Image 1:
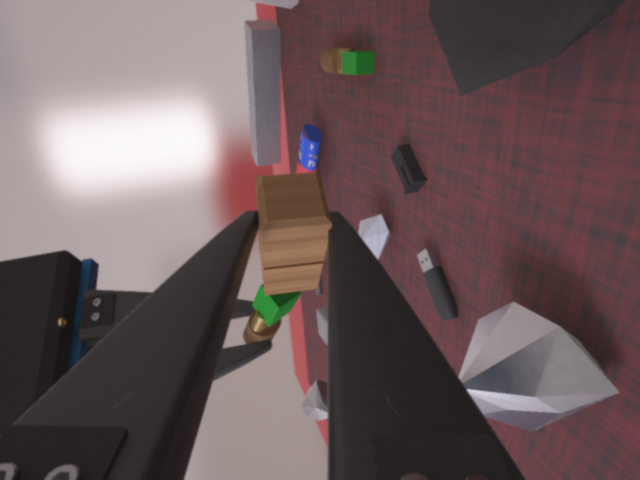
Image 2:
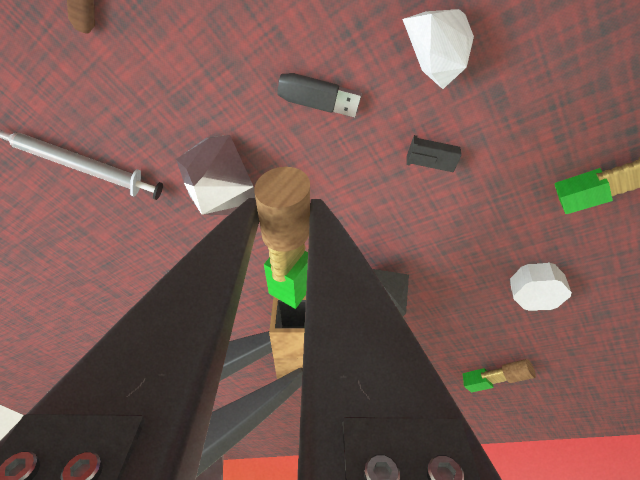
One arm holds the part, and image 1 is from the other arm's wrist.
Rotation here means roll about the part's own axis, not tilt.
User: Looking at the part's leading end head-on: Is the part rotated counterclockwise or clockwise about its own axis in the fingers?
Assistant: Counterclockwise

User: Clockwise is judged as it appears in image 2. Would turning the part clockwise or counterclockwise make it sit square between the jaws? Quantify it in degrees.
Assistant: 31.3 degrees counterclockwise

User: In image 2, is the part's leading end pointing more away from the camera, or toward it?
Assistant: Away

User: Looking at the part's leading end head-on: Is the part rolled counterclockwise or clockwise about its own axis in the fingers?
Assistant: Counterclockwise
